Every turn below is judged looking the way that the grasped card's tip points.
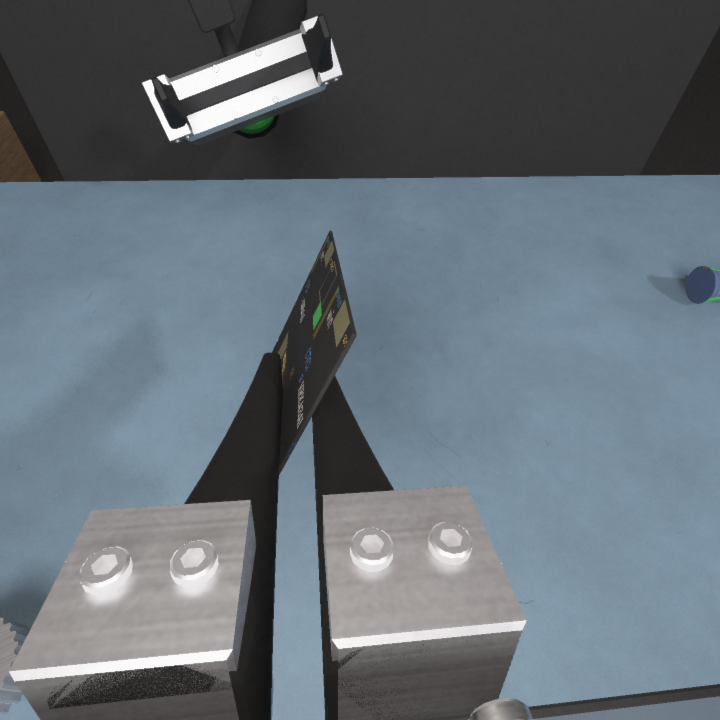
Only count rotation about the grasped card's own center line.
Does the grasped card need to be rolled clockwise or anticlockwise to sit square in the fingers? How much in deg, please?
26° anticlockwise
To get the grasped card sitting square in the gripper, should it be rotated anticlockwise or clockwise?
Anticlockwise
